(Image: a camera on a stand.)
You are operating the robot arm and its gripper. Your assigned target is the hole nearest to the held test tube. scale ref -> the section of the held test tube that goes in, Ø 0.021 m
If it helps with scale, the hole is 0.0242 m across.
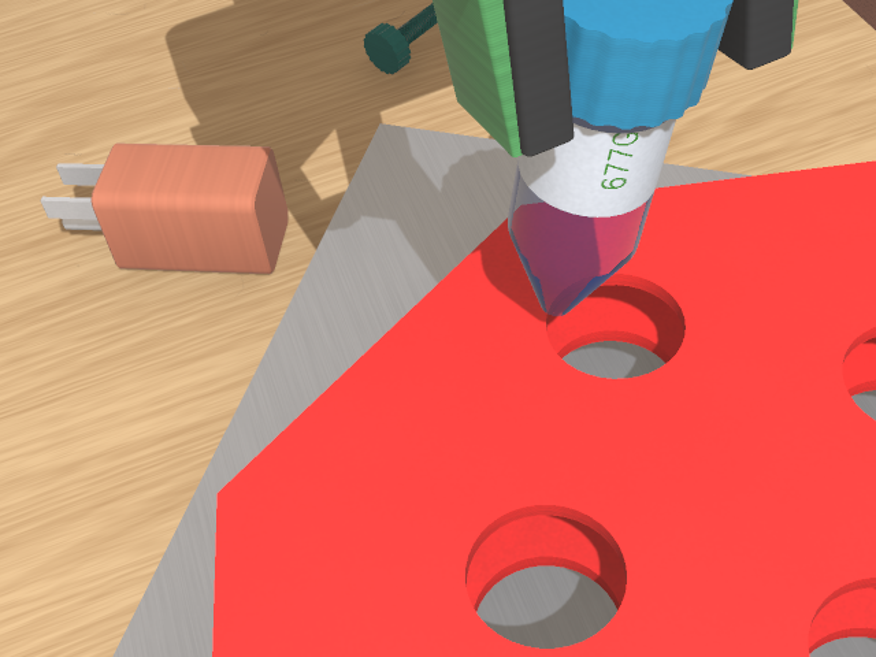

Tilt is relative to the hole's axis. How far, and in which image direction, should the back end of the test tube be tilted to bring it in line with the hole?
9° to the left
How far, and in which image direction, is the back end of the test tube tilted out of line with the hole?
9° to the right
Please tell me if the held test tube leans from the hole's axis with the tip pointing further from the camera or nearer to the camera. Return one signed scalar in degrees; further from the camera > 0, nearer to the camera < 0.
1
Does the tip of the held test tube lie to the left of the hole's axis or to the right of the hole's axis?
Left
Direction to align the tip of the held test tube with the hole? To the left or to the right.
Right
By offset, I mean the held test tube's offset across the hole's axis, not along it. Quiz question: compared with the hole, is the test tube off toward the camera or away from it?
Toward it
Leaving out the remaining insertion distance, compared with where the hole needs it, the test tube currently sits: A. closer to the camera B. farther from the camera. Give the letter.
A
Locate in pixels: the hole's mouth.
x=615, y=324
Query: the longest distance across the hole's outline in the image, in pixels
140
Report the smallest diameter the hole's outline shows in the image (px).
105
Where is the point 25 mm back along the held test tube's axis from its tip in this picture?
x=579, y=200
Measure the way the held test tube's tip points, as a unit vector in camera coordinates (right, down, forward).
[-0.08, 0.63, 0.78]
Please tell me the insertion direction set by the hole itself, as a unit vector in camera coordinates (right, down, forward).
[0.08, 0.65, 0.76]
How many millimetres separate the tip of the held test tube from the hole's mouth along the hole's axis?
7 mm
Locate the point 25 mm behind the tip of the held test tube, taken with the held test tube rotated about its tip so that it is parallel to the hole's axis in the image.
x=554, y=197
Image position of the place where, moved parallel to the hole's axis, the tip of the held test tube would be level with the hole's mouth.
x=556, y=331
